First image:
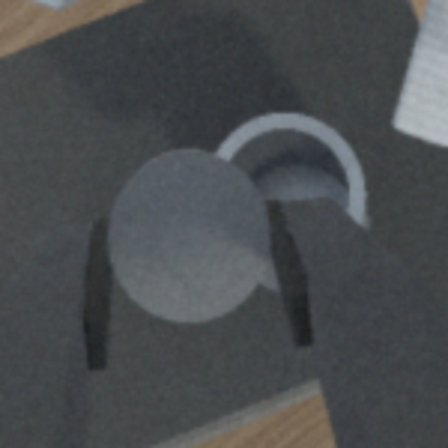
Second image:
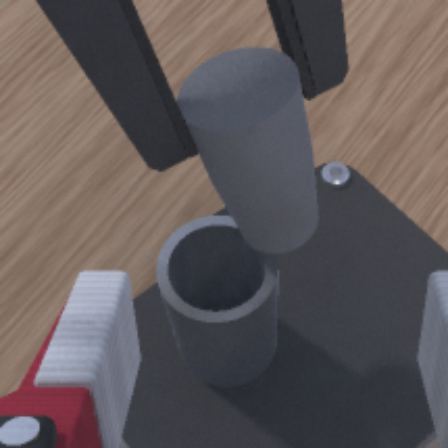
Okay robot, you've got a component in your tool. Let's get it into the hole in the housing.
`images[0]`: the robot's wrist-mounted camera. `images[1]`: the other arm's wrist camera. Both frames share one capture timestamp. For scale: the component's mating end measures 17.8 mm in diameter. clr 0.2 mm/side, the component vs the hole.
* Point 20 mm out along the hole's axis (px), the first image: (273, 171)
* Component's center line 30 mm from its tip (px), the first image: (189, 235)
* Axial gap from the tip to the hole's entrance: 4.0 mm
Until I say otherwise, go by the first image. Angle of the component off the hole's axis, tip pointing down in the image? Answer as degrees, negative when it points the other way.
-12.7
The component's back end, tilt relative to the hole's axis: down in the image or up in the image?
Down
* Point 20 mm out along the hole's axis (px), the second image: (208, 205)
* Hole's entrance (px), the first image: (284, 193)
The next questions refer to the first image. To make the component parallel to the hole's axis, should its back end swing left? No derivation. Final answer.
Yes
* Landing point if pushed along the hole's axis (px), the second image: (279, 234)
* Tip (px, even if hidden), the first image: (186, 209)
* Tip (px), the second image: (280, 223)
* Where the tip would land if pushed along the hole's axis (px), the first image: (190, 213)
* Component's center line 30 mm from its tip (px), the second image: (239, 92)
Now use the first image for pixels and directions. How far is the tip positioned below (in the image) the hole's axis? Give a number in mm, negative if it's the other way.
2.4
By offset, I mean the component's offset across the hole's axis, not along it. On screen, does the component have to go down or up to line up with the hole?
Up
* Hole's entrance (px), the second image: (217, 266)
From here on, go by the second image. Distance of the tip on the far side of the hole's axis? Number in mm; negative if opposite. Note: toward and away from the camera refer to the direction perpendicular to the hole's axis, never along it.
6.1
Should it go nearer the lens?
Yes
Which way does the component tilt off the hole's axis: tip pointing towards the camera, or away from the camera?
Towards
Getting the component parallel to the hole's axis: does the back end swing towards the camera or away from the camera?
Towards
